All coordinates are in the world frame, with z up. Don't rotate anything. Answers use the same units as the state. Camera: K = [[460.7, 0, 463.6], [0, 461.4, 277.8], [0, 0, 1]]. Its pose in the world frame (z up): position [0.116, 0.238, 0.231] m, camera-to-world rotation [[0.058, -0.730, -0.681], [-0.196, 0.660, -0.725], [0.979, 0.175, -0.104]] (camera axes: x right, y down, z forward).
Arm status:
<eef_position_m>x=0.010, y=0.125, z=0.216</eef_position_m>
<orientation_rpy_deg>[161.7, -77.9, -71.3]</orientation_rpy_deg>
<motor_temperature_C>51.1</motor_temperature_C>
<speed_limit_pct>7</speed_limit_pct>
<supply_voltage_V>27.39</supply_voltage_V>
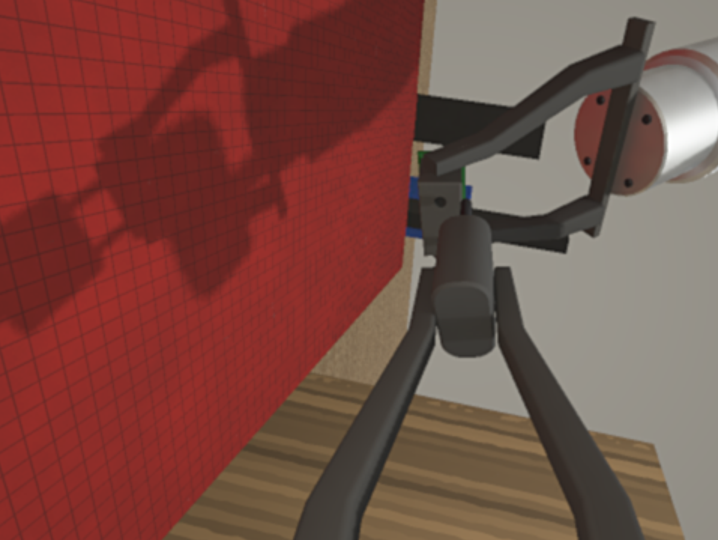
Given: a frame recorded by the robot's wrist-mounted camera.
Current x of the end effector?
0.010
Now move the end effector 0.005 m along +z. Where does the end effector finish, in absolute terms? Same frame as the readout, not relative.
x=0.010, y=0.125, z=0.221
